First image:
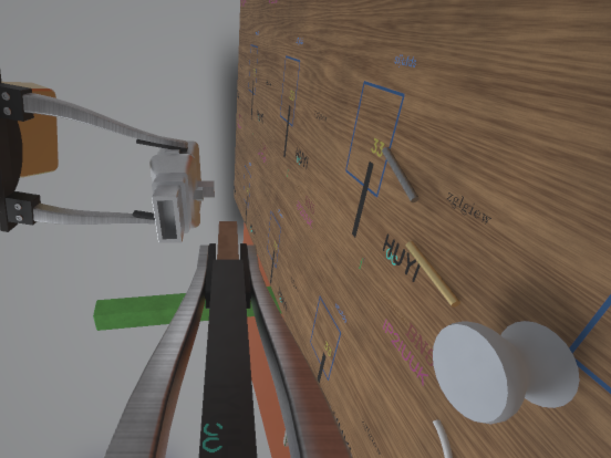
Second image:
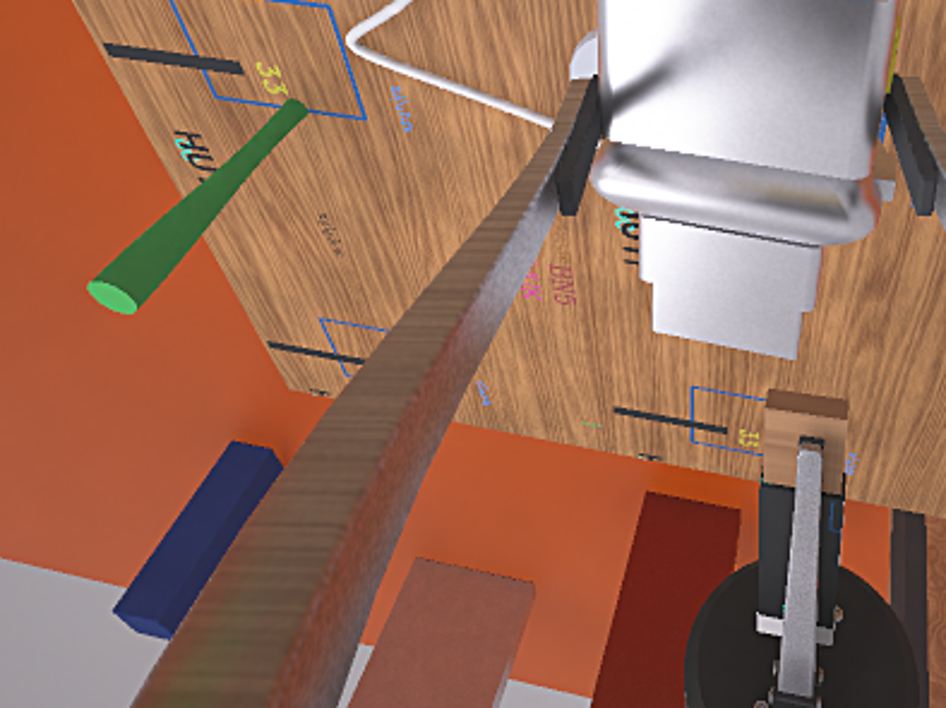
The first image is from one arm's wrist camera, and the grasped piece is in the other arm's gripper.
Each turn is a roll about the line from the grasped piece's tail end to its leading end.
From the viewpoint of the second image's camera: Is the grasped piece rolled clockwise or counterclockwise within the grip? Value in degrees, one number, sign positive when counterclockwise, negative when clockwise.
-12

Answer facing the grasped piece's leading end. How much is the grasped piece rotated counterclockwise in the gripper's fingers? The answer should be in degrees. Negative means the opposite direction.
12

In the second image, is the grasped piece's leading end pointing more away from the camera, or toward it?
away
